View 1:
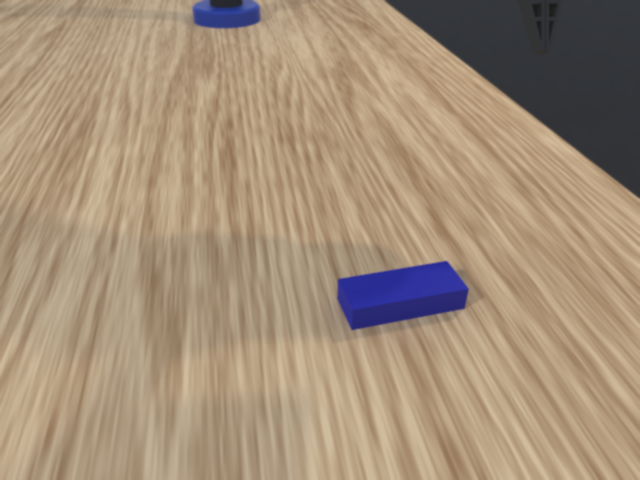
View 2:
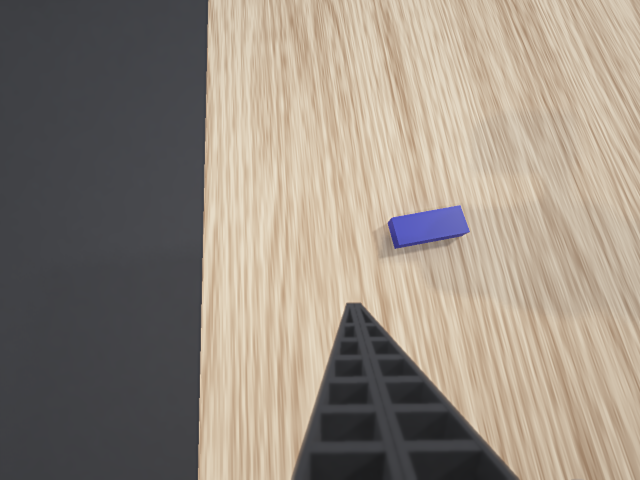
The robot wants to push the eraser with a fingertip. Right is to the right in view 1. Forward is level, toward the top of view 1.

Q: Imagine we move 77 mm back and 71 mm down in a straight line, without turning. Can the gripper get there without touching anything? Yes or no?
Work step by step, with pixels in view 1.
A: Path of the gripper's tip: (542, 52) to (560, 257)
Height above the table: 103 mm to 32 mm
Nothing is in the way.
Answer: Yes
